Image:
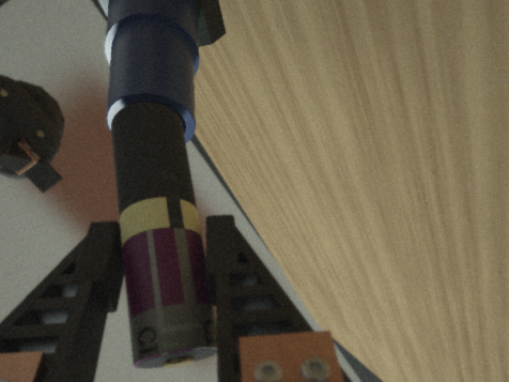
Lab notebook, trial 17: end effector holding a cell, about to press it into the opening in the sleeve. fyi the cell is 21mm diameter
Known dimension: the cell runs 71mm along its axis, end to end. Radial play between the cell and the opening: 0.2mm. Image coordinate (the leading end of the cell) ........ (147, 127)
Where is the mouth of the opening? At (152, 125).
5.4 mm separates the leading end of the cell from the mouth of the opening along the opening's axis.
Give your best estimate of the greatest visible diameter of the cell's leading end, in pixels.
71 px

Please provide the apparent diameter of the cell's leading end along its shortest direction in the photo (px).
49 px

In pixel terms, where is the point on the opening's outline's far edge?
(151, 146)

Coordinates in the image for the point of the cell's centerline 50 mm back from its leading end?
(168, 281)

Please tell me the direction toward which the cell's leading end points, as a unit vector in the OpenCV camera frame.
[-0.20, -0.91, 0.35]

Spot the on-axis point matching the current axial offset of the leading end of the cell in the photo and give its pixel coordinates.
(151, 139)

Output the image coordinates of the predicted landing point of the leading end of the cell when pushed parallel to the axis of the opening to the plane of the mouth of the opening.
(147, 113)

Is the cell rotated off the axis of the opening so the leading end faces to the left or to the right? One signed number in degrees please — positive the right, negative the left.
-7

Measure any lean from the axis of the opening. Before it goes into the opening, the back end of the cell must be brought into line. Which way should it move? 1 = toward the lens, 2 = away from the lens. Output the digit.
2

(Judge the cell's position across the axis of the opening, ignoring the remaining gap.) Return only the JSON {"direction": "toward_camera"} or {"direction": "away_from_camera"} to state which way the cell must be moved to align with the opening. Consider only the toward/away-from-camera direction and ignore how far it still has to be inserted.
{"direction": "away_from_camera"}
